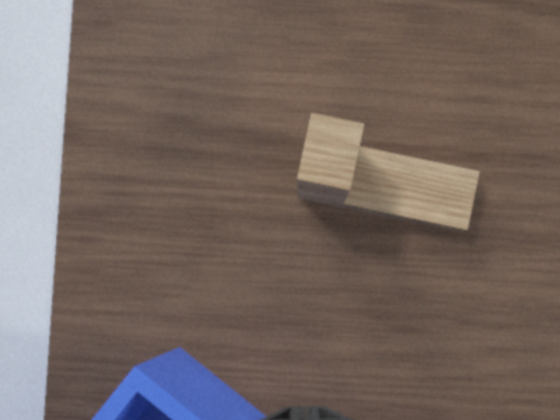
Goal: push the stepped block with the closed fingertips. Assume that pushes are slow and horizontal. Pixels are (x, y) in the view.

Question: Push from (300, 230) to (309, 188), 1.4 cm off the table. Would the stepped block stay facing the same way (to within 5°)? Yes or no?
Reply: No
